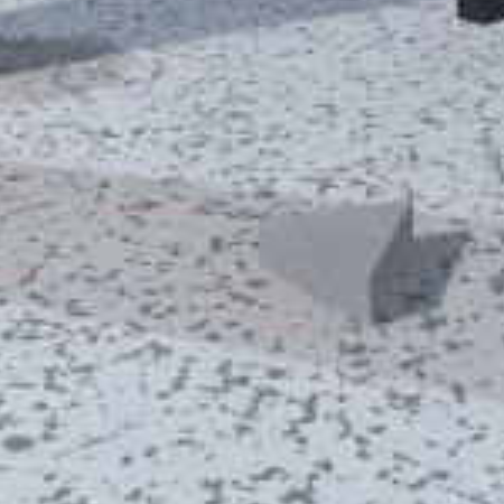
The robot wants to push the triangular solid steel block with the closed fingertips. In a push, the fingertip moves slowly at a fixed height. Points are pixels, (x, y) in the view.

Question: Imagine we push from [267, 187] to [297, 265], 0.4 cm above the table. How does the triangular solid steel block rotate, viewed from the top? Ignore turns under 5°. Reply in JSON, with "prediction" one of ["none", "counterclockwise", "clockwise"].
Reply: {"prediction": "counterclockwise"}
